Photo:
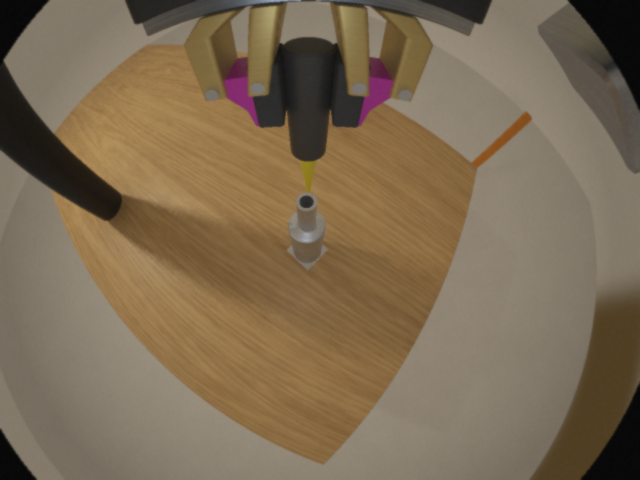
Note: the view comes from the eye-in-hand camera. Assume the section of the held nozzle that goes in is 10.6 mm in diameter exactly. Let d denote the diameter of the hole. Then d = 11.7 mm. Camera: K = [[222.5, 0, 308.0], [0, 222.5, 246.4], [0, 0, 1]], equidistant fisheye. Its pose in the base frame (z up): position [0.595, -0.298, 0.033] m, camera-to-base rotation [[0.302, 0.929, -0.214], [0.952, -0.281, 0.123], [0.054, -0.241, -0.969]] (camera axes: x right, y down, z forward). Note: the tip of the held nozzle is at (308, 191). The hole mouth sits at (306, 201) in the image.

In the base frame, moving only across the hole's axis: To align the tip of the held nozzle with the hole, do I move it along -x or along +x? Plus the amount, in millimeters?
-x, 8.5 mm
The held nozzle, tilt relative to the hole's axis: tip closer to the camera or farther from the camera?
Farther
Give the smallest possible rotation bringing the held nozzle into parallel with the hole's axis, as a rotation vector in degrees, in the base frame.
[-1, -2, 0]
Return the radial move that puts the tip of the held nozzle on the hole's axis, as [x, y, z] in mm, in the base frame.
[-8.5, 1.3, -0.5]
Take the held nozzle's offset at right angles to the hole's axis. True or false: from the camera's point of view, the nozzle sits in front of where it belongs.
True
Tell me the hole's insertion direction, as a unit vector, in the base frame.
[0.06, 0.04, -1.00]
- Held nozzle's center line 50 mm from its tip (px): (308, 141)
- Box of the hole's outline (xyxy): [299, 195, 313, 208]
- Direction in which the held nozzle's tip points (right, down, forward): [0.00, 0.25, 0.97]
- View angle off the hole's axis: 29°
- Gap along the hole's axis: 29.6 mm
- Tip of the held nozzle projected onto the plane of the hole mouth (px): (308, 211)
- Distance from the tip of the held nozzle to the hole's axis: 8.6 mm
